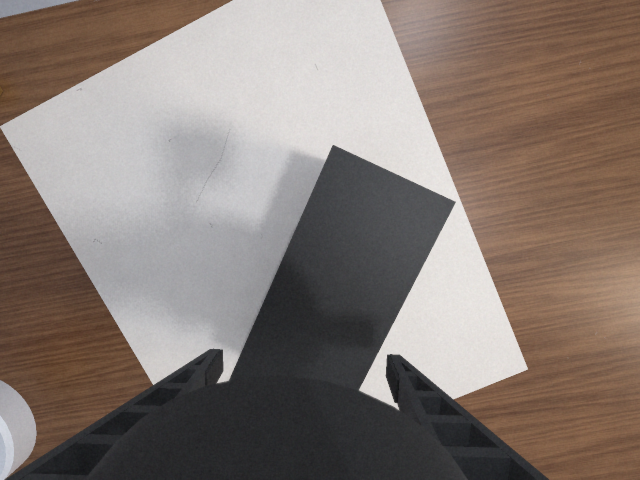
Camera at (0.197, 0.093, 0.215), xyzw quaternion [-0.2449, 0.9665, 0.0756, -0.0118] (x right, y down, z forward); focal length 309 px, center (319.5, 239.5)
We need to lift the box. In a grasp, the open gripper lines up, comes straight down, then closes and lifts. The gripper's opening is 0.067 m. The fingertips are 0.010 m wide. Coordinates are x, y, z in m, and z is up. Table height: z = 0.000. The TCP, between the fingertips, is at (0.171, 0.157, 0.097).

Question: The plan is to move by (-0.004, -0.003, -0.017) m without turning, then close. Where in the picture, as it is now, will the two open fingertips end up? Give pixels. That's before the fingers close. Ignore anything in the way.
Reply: (246, 339) and (389, 344)

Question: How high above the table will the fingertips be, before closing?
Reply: 0.079 m

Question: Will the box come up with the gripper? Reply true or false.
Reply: false
